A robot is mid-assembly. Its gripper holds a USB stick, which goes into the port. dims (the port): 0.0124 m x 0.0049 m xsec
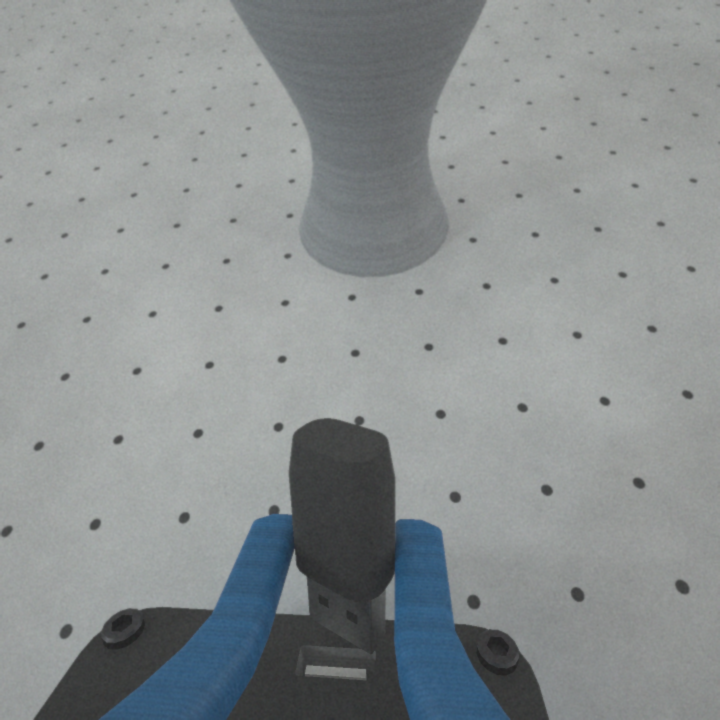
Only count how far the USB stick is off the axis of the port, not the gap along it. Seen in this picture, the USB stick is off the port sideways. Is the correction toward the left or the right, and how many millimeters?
Toward the left, 2 mm

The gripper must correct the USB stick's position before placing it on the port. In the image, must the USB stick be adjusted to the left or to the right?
To the left

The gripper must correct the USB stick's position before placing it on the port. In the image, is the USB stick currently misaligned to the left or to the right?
To the right

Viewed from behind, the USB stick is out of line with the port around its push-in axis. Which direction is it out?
Clockwise

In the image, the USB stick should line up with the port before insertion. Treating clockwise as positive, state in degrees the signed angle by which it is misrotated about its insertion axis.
+28°

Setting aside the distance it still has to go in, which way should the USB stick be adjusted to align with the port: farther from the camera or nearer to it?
Nearer

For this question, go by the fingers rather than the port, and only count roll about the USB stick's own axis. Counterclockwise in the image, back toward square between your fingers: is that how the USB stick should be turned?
Yes

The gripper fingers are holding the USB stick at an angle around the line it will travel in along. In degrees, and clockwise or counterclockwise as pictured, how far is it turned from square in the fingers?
28 degrees, clockwise

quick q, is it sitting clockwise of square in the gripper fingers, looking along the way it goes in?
yes
